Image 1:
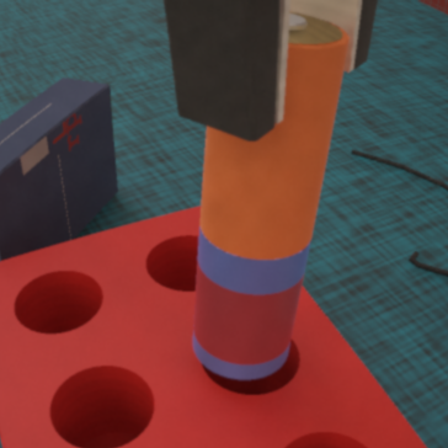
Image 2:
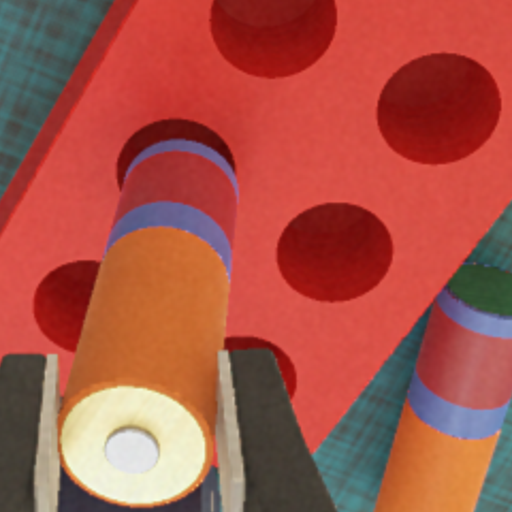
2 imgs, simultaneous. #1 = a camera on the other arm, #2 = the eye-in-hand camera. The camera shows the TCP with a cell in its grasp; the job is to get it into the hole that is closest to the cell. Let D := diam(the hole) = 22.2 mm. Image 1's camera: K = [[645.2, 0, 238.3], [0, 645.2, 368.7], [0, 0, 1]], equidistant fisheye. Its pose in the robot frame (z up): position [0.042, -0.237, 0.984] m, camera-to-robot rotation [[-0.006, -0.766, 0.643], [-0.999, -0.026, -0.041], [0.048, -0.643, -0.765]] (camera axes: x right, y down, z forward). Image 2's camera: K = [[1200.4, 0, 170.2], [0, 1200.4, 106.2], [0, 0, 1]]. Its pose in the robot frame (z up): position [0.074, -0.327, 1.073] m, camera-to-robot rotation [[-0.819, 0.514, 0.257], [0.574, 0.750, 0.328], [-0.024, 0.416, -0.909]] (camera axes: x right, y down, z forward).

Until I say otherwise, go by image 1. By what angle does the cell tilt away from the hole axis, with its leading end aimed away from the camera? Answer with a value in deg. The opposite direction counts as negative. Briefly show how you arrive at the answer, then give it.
Leading end at [240, 345]
50 mm back along its center line: [268, 136]
If it were straight, that would be at [255, 143]
The difference has a component of 9.0 px further from the camera
At about 2.87 px/mm, that's 9.0 / 2.87 = 3.1 mm
Its tail end leans asin(3.1 / 50) = 4° that way, so its leading end points nearer to the camera
=> -4
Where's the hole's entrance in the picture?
[250, 355]
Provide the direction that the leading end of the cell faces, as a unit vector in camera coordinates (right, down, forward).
[-0.09, 0.69, 0.72]
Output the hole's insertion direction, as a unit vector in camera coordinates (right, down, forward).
[-0.05, 0.64, 0.76]
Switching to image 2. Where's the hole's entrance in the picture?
[175, 172]
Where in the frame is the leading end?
[181, 190]
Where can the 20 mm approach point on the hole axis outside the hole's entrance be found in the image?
[173, 227]
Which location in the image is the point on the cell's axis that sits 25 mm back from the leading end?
[167, 262]
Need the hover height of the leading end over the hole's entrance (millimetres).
2.9
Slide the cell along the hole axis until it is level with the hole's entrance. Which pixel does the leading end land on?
[181, 182]
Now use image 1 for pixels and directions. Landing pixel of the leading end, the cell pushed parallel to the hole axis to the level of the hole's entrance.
[239, 354]
